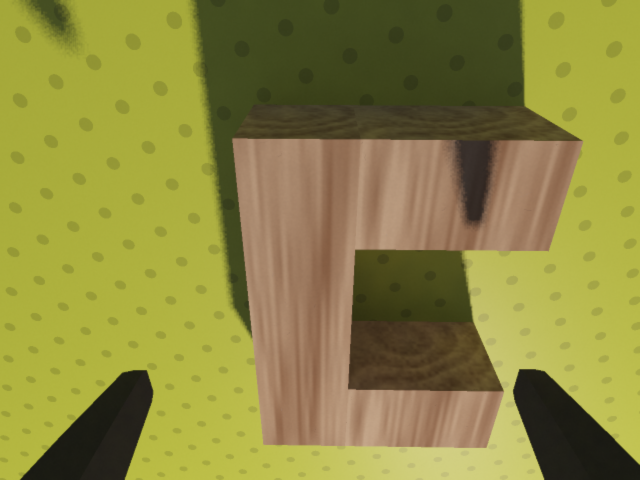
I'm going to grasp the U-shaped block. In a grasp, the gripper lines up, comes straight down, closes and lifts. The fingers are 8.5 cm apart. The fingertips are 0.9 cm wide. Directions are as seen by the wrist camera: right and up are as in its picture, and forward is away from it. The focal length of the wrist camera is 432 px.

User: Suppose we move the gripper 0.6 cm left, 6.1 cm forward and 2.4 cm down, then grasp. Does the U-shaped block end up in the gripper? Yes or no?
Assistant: No

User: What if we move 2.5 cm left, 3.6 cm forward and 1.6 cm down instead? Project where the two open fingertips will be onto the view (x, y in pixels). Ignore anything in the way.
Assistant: (116, 394) and (383, 394)

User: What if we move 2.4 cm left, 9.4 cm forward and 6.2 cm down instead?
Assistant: (178, 450) and (366, 450)

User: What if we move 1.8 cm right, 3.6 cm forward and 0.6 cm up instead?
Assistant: (251, 325) and (521, 324)

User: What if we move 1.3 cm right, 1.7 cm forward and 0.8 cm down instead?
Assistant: (220, 389) and (535, 389)
